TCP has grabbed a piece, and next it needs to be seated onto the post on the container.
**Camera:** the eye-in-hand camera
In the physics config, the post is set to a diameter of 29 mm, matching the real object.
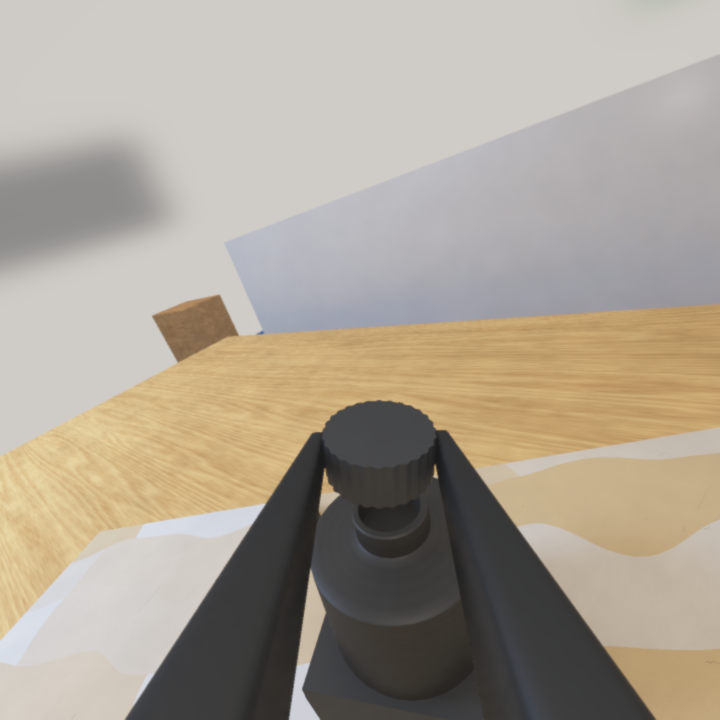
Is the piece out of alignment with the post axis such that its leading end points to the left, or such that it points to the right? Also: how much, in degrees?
Left, 8 degrees
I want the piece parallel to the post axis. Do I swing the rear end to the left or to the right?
Left
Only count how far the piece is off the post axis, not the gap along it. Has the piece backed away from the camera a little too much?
No
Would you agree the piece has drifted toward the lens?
Yes
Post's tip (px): (388,505)
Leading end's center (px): (379,466)
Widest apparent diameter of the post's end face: 74 px
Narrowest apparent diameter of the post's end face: 57 px
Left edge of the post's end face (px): (352,513)
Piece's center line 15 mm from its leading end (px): (378,429)
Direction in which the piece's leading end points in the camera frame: [0.03, 0.90, 0.43]
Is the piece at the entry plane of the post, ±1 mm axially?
No
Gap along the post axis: 22.5 mm
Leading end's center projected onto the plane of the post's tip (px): (389,514)
